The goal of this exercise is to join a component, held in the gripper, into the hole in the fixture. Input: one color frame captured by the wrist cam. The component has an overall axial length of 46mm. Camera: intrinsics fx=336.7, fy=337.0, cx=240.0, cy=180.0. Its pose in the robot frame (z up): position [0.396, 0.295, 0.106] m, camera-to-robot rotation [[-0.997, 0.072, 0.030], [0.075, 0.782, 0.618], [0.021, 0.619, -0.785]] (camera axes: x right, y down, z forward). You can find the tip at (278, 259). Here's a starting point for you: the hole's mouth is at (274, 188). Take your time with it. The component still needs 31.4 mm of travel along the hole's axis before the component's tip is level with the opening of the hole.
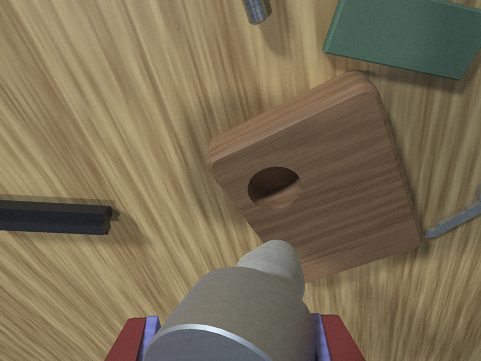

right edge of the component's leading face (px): (299, 259)
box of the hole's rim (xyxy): [247, 166, 301, 208]
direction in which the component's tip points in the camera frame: [0.33, -0.29, 0.90]
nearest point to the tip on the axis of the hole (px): (285, 258)
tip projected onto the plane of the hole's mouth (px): (269, 189)
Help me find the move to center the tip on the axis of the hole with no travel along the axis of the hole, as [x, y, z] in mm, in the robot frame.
[-1.9, 0.1, 0.0]
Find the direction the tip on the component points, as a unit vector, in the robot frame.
[-0.32, 0.35, -0.88]
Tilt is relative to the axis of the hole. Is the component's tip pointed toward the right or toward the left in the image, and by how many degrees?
Toward the right, 17°
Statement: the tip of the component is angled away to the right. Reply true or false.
true
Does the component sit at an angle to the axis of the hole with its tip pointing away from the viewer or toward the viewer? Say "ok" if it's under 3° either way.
away
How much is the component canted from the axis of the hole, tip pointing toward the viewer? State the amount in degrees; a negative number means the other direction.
-23
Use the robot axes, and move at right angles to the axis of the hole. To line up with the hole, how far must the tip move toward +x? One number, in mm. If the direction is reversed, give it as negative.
-2
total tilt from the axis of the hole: 28°
